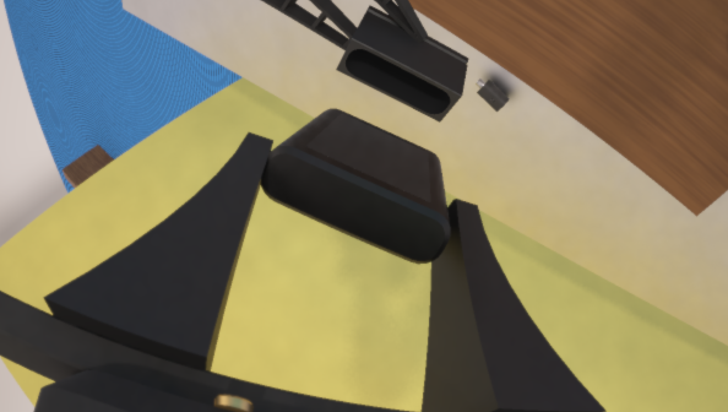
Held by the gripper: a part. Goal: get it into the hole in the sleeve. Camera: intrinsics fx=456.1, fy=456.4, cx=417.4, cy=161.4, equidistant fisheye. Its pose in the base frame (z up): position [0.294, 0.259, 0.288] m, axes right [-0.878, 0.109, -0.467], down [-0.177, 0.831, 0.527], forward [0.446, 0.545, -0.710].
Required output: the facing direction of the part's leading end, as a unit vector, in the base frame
[0.47, 0.31, -0.83]
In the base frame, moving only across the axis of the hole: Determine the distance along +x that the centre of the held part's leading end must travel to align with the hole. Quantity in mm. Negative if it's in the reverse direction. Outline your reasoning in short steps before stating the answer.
Move right ≈ -0.6 mm, along [-0.84, 0.41, -0.34]
Move farther from the camera ≈ 2.7 mm, along [0.47, 0.88, -0.09]
x: -0.6 × -0.84 + 2.7 × 0.47 = 1.8 mm
Answer: +1.8
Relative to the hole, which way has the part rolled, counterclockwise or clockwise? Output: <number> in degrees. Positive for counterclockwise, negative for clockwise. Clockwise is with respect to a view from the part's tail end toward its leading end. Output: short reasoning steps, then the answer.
Across its leading end, its midline runs from (322, 122) to (433, 173)
Matched to the hole, that would run from (324, 117) to (430, 178)
So it's rolled about 6° counterclockwise
Answer: +6
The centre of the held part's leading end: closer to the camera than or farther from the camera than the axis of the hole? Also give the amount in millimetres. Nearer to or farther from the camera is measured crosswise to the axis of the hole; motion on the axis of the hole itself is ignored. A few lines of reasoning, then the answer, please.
Leading end at (377, 147), hole at (398, 82)
Gap along the axis ≈ 36.3 mm
Pushed straight in, it lands at (401, 77)
Its miss has a component of 5.5 px closer to the camera
Scale that way ≈ 2.04 px/mm
Offset = 5.5 / 2.04 = 2.7 mm
Answer: 2.7 mm closer
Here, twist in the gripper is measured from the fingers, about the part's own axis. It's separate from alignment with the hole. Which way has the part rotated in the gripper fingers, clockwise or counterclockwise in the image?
Clockwise
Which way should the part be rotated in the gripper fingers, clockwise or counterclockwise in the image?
Counterclockwise
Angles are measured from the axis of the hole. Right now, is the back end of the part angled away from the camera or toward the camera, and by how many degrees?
Toward the camera, 35 degrees
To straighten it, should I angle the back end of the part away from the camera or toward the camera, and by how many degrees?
Away from the camera, 35 degrees
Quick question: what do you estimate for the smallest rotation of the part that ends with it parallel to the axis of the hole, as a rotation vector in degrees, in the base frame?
[-30, 13, -12]
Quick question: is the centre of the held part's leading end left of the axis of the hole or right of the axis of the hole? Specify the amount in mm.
0.6 mm right
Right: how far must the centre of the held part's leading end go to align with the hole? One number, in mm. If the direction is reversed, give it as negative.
-0.6
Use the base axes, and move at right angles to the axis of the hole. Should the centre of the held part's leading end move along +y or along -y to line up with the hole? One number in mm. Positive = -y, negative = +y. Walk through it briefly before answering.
Move right ≈ -0.6 mm, along [-0.84, 0.41, -0.34]
Move farther from the camera ≈ 2.7 mm, along [0.47, 0.88, -0.09]
y: -0.6 × 0.41 + 2.7 × 0.88 = 2.1 mm
Answer: -2.1
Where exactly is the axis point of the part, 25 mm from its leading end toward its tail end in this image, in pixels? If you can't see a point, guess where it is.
(369, 169)
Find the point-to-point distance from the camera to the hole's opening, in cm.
17.2 cm
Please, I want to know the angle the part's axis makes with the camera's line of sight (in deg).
14
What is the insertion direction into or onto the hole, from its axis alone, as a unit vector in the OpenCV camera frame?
[0.18, -0.74, 0.65]
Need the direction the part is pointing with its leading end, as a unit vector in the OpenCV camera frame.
[0.01, -0.26, 0.97]
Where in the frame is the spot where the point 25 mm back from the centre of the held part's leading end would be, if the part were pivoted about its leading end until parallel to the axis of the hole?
(357, 211)
